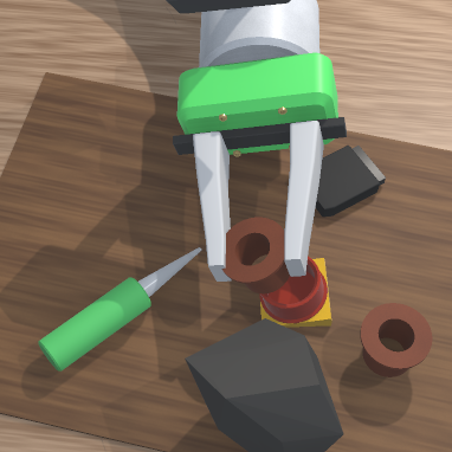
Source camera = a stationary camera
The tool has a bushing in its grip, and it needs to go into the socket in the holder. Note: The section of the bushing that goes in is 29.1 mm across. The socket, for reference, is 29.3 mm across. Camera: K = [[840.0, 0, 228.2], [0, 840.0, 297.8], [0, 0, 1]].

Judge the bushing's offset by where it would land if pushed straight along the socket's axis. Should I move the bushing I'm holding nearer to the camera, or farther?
I should move it nearer.

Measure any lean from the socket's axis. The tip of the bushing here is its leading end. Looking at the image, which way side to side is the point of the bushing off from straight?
Right

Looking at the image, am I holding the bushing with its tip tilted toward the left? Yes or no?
No

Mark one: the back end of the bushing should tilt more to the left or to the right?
right

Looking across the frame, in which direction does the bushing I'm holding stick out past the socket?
To the left.

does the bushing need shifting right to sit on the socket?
yes

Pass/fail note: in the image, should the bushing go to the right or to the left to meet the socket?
To the right
